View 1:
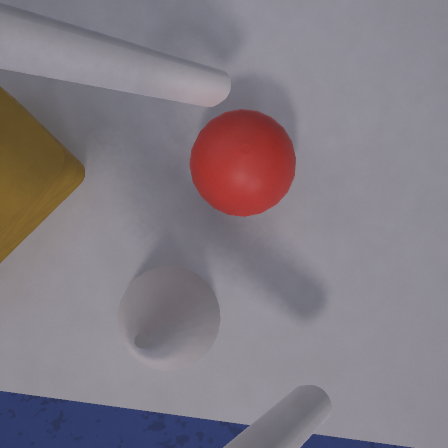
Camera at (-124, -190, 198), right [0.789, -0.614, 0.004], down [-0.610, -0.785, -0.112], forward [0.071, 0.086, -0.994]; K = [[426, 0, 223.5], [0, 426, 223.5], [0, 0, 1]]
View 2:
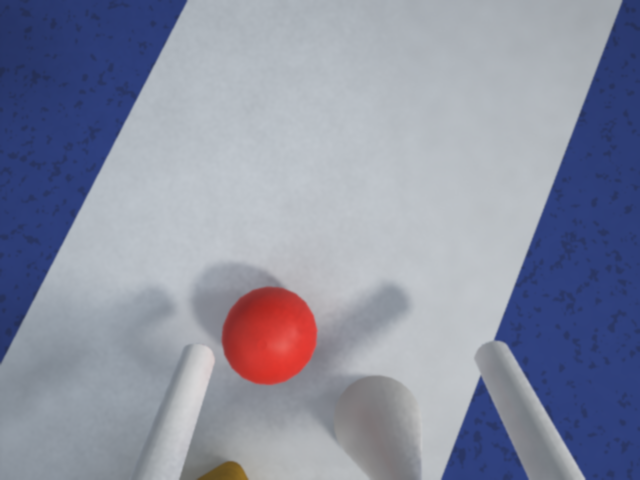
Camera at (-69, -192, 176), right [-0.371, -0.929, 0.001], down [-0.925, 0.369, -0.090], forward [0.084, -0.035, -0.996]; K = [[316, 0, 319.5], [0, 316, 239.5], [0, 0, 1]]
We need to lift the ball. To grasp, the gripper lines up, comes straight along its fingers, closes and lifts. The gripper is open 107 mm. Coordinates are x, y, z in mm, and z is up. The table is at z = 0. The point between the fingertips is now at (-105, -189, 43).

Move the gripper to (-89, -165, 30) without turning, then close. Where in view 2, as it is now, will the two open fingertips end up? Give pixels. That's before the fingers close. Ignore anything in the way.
(161, 333) and (398, 331)

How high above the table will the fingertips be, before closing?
30 mm

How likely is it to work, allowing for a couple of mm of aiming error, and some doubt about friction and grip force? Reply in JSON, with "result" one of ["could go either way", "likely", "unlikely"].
{"result": "likely"}

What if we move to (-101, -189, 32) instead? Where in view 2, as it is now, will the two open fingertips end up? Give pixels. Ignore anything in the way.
(219, 337) and (458, 335)

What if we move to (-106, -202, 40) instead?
(244, 341) and (498, 339)

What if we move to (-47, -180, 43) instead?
(147, 230) and (399, 228)

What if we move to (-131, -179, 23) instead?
(226, 403) and (456, 402)

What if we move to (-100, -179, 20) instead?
(207, 338) and (428, 337)

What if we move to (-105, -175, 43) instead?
(181, 367) and (442, 365)

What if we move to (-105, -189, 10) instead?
(235, 336) and (443, 334)

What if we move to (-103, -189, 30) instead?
(222, 340) and (458, 338)
